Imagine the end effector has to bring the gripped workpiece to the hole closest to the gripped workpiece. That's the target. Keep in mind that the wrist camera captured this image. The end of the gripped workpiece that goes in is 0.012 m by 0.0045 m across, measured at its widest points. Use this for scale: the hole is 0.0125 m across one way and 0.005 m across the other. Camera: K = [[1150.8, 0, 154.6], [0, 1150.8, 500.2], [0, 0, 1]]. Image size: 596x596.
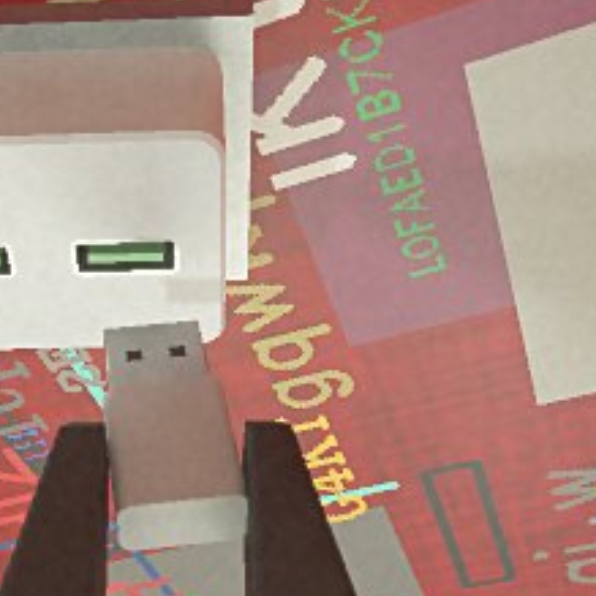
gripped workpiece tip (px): [150, 336]
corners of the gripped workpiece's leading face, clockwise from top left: [102, 327], [198, 318], [198, 345], [104, 354]
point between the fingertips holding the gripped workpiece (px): [175, 443]
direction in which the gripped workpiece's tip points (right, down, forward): [-0.12, -0.75, 0.65]
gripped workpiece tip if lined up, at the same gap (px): [123, 308]
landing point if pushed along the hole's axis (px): [151, 285]
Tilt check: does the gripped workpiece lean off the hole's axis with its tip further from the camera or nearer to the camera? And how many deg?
7° further
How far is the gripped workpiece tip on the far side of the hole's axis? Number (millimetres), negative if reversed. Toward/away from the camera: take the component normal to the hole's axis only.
5.0
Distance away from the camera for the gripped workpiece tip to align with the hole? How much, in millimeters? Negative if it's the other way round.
-5.0
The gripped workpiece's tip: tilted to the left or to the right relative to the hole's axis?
left
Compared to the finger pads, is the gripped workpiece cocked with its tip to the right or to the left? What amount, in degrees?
7° left
